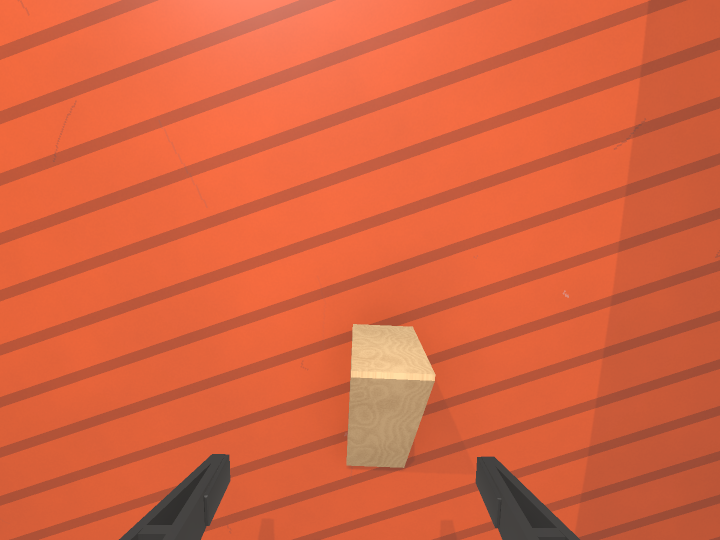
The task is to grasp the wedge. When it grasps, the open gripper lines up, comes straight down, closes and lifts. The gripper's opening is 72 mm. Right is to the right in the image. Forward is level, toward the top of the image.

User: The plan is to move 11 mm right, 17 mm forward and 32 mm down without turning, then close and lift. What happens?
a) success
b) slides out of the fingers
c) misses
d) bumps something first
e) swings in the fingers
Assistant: a

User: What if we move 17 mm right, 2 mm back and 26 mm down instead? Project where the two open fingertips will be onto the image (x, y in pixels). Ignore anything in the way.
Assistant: [300, 428] and [502, 429]
